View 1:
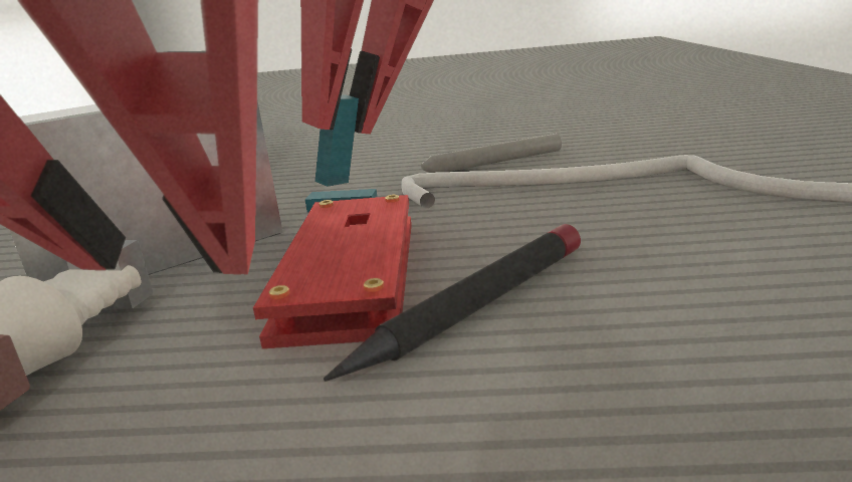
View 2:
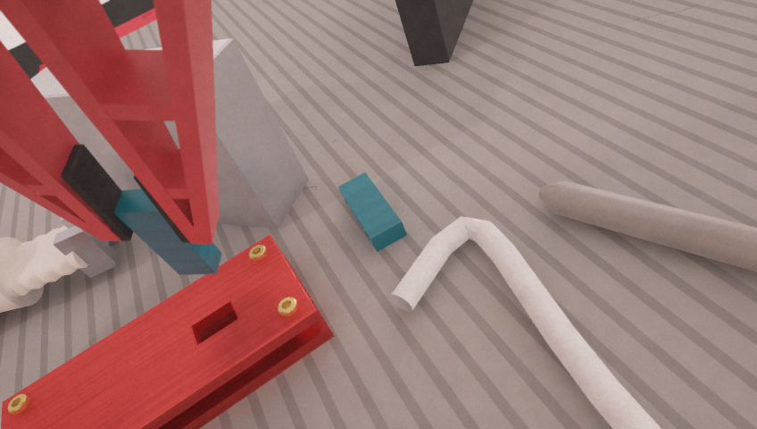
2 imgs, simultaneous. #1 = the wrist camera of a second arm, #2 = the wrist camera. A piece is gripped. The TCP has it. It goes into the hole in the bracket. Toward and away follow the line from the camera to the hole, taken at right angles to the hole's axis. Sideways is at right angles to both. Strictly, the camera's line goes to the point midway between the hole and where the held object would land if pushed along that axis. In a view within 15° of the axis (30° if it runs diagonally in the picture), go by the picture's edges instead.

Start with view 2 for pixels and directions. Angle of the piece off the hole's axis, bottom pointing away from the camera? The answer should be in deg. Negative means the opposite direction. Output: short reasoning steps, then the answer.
Bottom at (200, 264)
20 mm back along its center line: (160, 221)
If it were straight, that would be at (154, 209)
The difference has a component of 11.3 px toward the camera
At about 2.3 px/mm, that's 11.3 / 2.3 = 4.9 mm
Its tail end leans asin(4.9 / 20) = 14° that way, so its bottom points away from the camera
Answer: 14

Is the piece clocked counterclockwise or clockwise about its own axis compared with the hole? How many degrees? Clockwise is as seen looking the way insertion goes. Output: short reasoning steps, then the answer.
Across its bottom, its midline runs from (198, 274) to (203, 253)
Matched to the hole, that would run from (205, 272) to (196, 256)
So it's rolled about 36° clockwise
Answer: clockwise, 36°

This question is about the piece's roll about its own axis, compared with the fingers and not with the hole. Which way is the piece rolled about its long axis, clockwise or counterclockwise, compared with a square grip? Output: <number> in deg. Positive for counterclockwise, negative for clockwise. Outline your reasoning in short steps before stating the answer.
Across its bottom, its midline runs from (198, 274) to (203, 253)
Square in the fingers, that would run from (198, 274) to (203, 253)
So it's rolled about 0°
Answer: 0

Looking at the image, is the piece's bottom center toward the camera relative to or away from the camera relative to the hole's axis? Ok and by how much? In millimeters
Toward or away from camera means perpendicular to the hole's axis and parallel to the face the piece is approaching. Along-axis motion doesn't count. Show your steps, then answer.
View 2: bottom at (200, 264), hole at (213, 321)
View 1: bottom at (331, 182), hole at (356, 219)
Let g be the gap along the axis, d the offset away from view 2's camera, and s the offset to the right in view 2
s ≈ 7.0 mm
In view 2 it looks 13.0 mm out along the axis: 0.75 g + 0.66 d - 0.02 s = 13.0
In view 1 it looks -6.4 mm across the axis (right is positive): -1.0 d - 0.05 s = -6.4
Solving: g = 12.2 mm, d = 6.1 mm
Answer: away, 6.1 mm
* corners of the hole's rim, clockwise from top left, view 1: (348, 215), (369, 213), (365, 225), (343, 226)
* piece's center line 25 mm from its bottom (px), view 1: (339, 107)
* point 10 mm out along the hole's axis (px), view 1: (352, 191)
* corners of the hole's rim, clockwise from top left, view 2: (190, 325), (229, 300), (236, 318), (196, 344)
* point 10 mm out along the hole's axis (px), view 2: (192, 299)
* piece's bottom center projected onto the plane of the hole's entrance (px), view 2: (225, 292)
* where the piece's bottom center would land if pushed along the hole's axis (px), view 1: (337, 216)
